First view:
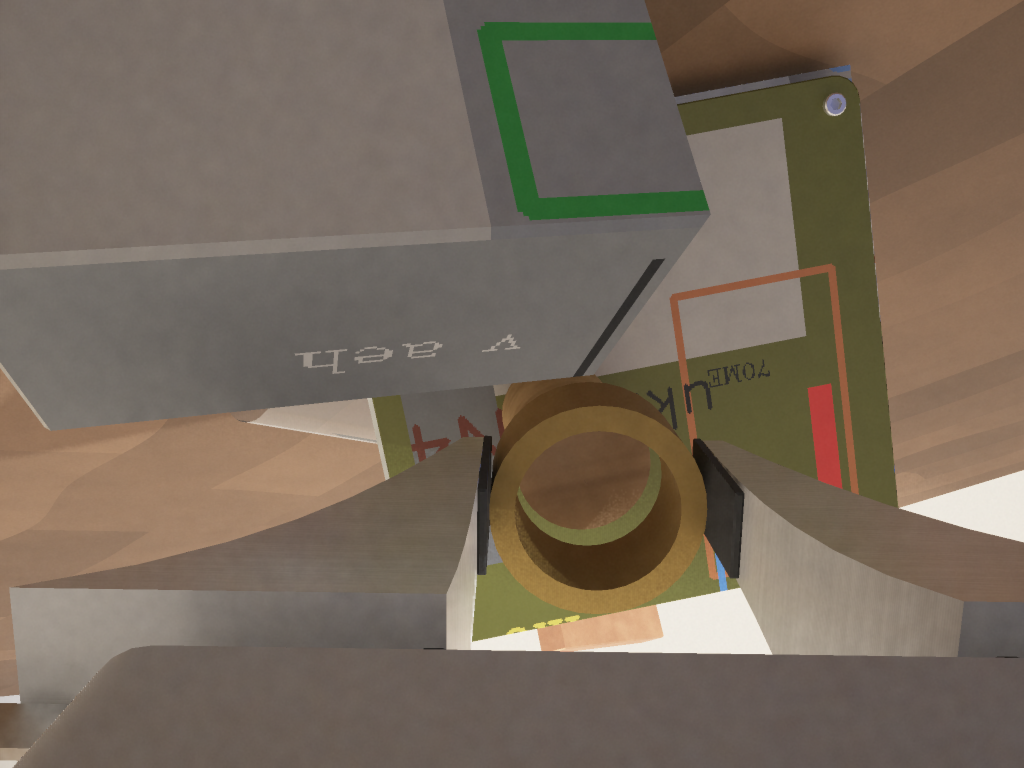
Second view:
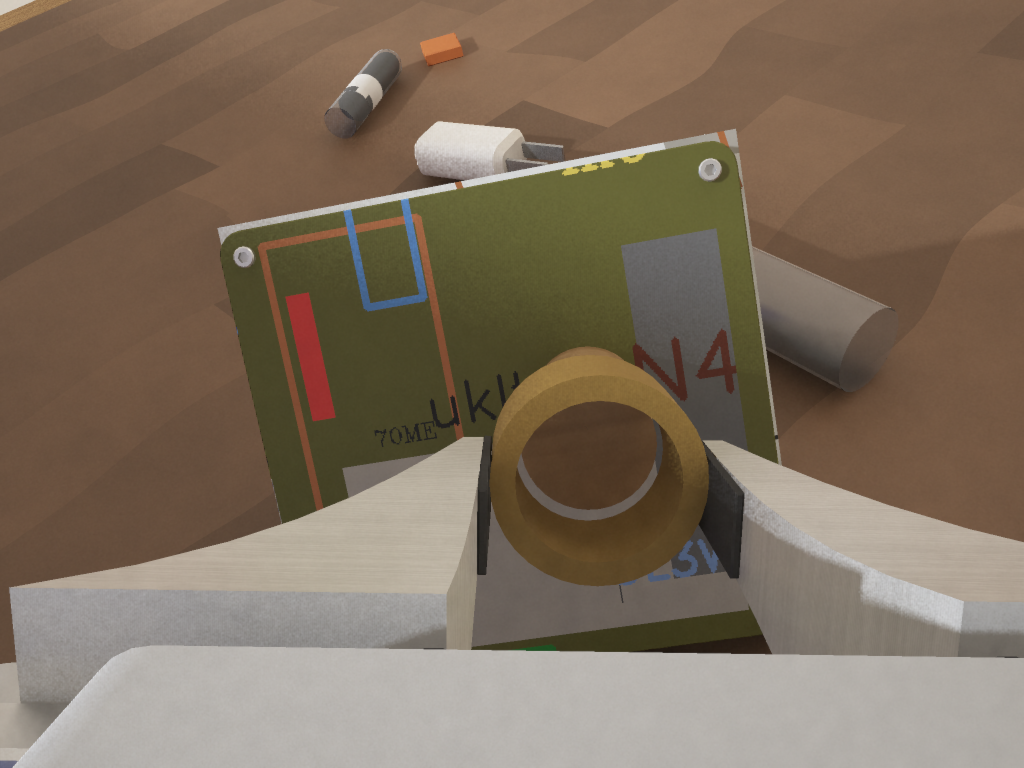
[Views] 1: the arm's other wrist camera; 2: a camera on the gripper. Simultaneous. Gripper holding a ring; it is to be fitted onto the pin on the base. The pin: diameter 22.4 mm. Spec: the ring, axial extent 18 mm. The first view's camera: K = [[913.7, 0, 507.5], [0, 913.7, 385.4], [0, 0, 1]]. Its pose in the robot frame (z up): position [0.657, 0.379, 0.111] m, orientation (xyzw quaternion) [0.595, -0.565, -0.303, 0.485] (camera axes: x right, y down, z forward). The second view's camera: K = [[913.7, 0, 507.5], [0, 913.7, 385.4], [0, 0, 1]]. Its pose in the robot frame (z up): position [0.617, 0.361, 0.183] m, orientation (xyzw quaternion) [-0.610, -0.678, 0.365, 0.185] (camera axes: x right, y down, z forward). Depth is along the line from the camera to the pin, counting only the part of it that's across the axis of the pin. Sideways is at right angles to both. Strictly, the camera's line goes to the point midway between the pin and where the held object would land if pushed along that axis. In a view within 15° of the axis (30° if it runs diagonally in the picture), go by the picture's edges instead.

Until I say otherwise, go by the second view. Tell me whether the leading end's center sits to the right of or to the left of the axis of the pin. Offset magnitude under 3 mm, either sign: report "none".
none
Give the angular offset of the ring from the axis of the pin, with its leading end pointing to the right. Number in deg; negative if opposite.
-4
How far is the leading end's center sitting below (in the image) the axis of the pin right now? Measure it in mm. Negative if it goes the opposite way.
0
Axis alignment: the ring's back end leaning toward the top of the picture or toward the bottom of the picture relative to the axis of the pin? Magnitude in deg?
Down, 1 degree
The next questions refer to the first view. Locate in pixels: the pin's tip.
[583, 465]
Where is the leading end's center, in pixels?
[587, 475]
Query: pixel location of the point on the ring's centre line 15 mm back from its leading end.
[596, 505]
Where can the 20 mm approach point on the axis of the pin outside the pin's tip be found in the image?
[604, 505]
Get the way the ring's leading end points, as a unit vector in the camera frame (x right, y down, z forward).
[0.01, -0.19, 0.98]
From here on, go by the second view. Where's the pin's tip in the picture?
[588, 444]
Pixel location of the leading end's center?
[588, 450]
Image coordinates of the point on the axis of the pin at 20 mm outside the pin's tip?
[589, 478]
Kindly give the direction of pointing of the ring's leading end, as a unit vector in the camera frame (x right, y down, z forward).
[0.01, -0.19, 0.98]
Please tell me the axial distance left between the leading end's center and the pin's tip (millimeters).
5 mm
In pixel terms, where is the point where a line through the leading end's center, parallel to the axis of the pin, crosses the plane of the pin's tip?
[588, 442]
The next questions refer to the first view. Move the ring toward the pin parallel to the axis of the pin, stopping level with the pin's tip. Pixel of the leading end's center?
[583, 467]
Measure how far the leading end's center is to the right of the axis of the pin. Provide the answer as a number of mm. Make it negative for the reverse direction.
0
